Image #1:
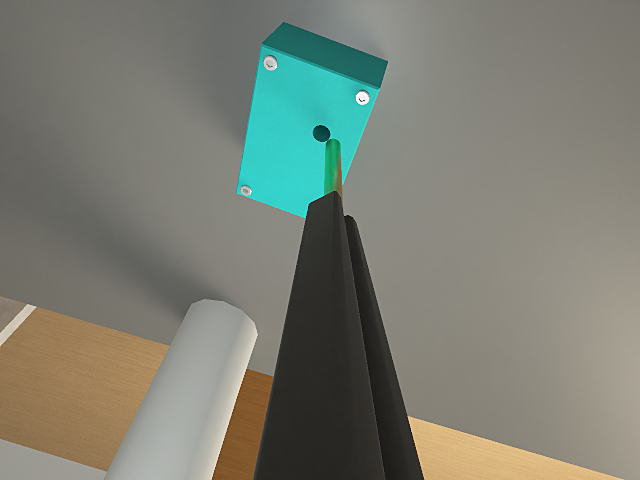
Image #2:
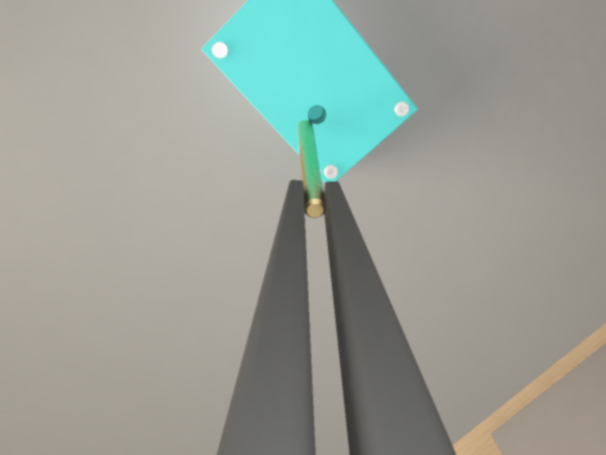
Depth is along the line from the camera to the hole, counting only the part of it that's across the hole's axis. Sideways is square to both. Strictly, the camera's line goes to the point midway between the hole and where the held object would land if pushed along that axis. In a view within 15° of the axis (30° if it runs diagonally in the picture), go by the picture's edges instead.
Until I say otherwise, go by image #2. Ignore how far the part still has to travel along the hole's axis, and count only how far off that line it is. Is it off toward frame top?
No
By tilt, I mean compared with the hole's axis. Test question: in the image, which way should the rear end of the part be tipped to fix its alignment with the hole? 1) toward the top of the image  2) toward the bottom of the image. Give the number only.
1
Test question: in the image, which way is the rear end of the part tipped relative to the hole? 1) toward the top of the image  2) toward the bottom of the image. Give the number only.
2
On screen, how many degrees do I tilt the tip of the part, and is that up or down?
12°, down
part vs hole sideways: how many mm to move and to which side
5 mm, right
